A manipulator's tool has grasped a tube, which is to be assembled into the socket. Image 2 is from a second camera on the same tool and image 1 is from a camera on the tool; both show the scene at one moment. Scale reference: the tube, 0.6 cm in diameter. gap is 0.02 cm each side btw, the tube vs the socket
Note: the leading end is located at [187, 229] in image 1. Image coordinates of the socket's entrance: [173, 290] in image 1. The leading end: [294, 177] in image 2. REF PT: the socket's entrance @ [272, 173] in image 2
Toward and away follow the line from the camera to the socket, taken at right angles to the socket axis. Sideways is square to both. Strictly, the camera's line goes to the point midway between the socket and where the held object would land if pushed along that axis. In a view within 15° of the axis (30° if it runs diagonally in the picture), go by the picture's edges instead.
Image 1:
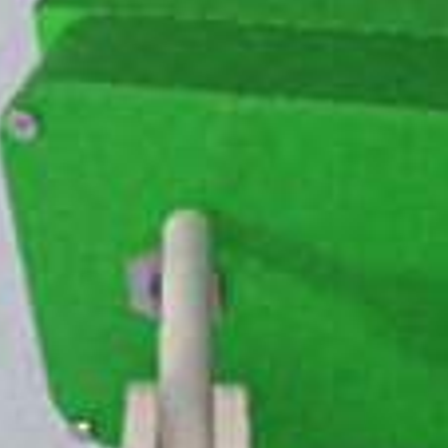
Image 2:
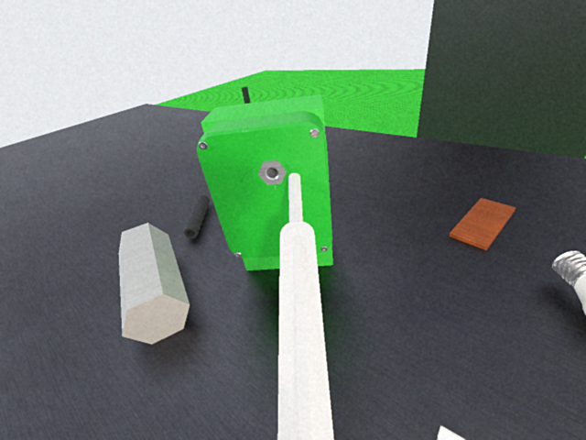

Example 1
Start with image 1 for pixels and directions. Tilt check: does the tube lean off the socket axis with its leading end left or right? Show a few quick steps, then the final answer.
Leading end at [187, 229]
30 mm back along its center line: [186, 381]
If it were straight, that would be at [118, 384]
The difference has a component of 60.9 px right
At about 8.92 px/mm, that's 60.9 / 8.92 = 6.8 mm
Its tail end leans asin(6.8 / 30) = 13° that way, so its leading end points left
Answer: Left
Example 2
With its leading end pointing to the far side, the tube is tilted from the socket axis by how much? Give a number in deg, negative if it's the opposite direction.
7
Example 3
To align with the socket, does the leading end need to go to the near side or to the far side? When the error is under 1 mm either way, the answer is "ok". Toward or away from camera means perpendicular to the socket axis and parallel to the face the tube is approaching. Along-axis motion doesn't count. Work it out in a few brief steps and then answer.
Image 1: leading end at [187, 229], socket at [173, 290]
Image 2: leading end at [294, 177], socket at [272, 173]
Let g be the gap along the axis, d the offset away from image 1's camera, and s the offset to the right in image 1
s ≈ -1.5 mm
In image 1 it looks -8.0 mm out along the axis: 0.67 g + 0.74 d = -8.0
In image 2 it looks 11.8 mm across the axis (right is positive): -1.0 d - 0.06 s = 11.8
Solving: g = 1.0 mm, d = -11.7 mm
Answer: Far side
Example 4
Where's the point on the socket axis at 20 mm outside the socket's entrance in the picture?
[130, 388]
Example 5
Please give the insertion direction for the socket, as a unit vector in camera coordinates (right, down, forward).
[0.23, -0.66, 0.71]
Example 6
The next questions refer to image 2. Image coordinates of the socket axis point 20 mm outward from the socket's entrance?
[268, 192]
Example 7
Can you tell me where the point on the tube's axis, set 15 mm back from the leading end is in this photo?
[295, 198]
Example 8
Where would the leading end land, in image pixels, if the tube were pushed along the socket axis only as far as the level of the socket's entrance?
[294, 176]
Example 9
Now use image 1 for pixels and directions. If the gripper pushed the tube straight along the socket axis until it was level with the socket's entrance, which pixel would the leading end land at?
[189, 224]
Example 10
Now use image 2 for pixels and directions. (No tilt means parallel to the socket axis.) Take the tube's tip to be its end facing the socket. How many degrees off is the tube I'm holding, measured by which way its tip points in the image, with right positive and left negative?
-5°
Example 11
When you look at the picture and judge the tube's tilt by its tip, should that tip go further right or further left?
The tip should go further right.
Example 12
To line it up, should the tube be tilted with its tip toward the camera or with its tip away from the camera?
Tilt it 14° with its tip away from the camera.
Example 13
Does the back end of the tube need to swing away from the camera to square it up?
No
